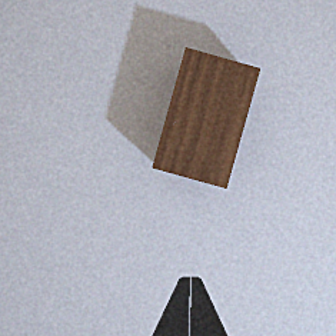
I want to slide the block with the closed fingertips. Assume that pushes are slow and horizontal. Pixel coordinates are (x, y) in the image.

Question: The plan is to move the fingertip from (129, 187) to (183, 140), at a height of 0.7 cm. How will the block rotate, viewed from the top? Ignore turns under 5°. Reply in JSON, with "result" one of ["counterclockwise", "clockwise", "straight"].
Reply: {"result": "straight"}
